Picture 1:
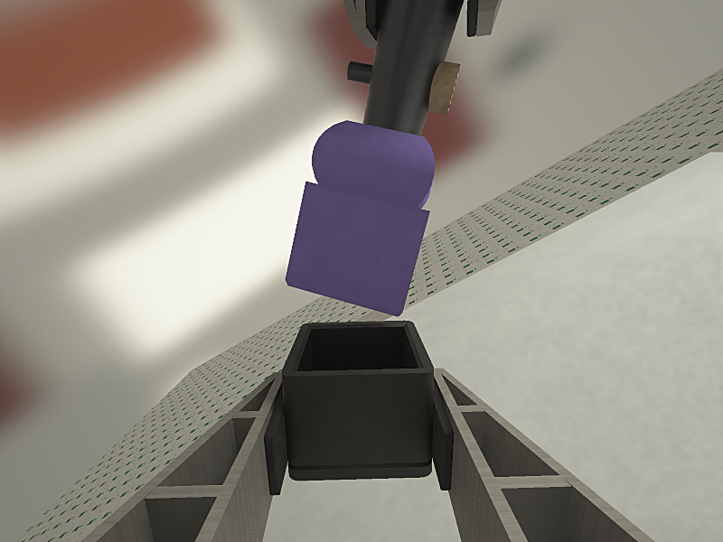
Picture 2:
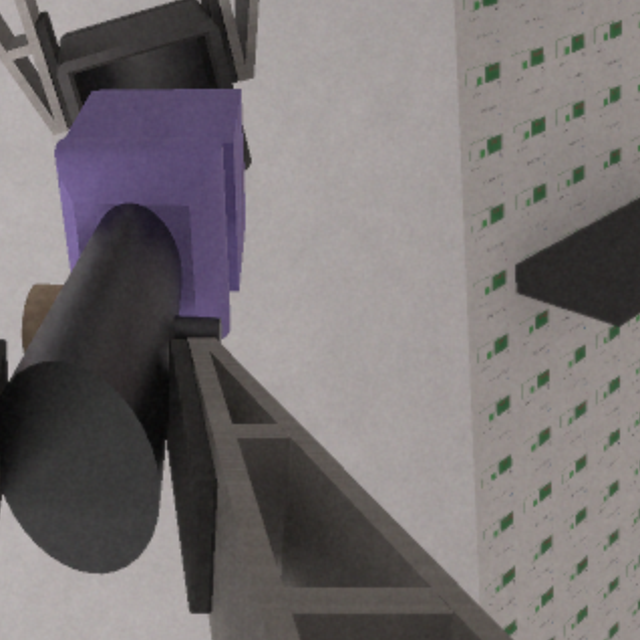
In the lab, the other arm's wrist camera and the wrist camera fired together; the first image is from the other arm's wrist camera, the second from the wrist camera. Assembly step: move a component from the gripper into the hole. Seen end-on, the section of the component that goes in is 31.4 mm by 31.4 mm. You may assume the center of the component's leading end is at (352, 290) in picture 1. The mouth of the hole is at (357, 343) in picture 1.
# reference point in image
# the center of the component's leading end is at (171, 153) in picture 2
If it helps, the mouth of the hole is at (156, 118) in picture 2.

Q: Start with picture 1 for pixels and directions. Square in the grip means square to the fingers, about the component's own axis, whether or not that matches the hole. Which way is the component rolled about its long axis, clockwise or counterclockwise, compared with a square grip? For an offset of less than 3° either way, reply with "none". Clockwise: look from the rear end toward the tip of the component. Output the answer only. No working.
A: Counterclockwise

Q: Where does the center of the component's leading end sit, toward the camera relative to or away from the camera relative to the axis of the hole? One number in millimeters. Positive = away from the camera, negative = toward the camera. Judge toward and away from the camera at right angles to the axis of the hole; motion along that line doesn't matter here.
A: +3

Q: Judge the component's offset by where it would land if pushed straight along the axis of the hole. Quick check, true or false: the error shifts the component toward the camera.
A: False

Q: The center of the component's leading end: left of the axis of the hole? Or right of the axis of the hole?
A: Left

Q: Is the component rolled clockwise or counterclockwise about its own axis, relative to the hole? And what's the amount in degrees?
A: Clockwise, 10.9°

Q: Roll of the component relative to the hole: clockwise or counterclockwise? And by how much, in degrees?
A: Clockwise, 10.9°

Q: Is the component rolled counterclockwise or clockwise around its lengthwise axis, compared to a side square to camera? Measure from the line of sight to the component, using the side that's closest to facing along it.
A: Clockwise

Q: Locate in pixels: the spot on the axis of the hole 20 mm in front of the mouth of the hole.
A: (356, 277)

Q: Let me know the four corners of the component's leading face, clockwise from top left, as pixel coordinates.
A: (287, 285), (319, 270), (404, 293), (398, 317)

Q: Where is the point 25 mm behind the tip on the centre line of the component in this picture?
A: (373, 207)

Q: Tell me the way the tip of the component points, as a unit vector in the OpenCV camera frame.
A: [-0.24, 0.96, 0.17]

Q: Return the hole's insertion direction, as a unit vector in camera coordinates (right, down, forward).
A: [0.02, 0.98, 0.20]

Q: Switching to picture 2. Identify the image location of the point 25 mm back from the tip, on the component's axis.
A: (153, 212)

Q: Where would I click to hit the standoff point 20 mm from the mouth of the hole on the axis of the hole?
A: (165, 149)

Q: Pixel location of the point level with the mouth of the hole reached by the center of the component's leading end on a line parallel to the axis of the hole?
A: (163, 129)

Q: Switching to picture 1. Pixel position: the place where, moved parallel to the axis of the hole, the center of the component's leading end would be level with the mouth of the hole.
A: (354, 339)

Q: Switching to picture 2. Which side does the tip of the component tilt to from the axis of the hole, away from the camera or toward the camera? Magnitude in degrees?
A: Toward, 1.0°
